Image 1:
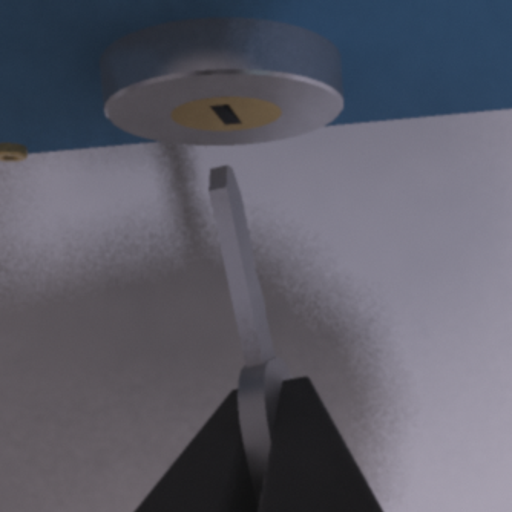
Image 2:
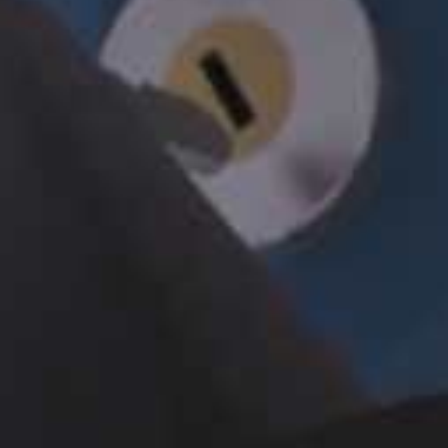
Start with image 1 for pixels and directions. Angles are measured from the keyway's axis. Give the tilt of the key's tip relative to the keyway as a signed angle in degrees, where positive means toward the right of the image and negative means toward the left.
-7.5°
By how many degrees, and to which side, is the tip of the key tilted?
7.5° to the left
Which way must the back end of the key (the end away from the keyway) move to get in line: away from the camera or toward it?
Toward it
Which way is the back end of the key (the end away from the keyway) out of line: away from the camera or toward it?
Away from the camera
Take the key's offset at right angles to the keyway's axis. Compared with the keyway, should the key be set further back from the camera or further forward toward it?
Further back
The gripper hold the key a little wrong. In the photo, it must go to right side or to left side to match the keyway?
Right side
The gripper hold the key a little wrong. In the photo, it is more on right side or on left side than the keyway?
Left side
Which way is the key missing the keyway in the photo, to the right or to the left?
It's missing it to the left.
